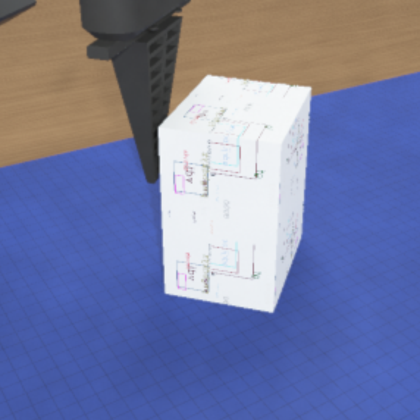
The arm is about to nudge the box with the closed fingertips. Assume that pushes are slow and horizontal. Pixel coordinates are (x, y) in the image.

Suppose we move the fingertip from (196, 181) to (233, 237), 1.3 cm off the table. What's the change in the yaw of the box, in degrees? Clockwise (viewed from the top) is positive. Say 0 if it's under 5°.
0

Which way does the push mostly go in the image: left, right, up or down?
down
